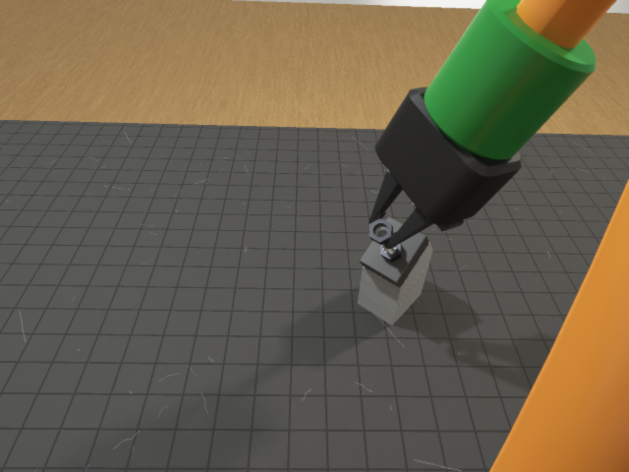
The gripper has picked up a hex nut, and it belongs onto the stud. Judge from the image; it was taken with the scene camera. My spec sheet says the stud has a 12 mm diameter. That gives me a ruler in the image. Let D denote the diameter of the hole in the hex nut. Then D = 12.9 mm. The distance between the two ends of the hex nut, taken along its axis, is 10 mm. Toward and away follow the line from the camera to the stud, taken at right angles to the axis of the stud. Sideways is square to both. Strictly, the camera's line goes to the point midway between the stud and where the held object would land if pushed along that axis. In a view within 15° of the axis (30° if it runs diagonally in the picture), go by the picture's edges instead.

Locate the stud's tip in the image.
(382, 235)
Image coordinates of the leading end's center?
(382, 233)
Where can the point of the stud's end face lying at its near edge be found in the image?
(385, 240)
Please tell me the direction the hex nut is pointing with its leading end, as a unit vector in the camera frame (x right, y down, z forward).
[0.28, 0.28, 0.92]
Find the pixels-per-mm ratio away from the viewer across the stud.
1.0
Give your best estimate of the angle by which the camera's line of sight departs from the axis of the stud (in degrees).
24
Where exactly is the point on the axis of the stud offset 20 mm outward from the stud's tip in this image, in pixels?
(378, 227)
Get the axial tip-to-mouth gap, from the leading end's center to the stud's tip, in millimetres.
4.2
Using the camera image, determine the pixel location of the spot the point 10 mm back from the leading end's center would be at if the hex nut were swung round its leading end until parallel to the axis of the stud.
(379, 229)
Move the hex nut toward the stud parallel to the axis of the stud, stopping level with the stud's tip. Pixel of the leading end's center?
(383, 235)
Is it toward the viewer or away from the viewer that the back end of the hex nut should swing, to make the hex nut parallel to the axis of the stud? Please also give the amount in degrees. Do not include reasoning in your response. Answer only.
5 degrees away
